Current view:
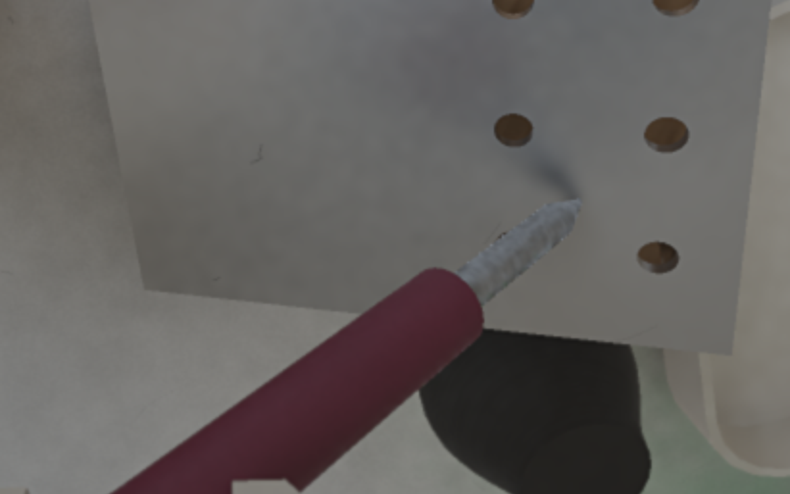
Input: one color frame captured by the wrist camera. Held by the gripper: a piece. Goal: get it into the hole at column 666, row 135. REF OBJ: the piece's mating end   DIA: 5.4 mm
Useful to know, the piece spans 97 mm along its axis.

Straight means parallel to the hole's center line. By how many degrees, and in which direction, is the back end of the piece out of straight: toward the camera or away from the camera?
11°, toward the camera
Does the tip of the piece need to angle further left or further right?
Further left
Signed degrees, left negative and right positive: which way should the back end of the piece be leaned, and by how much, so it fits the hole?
+25°
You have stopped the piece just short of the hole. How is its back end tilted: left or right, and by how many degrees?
Left, 25°
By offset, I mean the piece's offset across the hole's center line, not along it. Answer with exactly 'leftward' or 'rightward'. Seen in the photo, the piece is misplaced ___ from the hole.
leftward
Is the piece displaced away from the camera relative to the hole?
Yes
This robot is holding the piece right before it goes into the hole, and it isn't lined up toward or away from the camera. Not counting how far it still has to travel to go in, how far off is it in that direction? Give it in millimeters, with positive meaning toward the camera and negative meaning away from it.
-9 mm
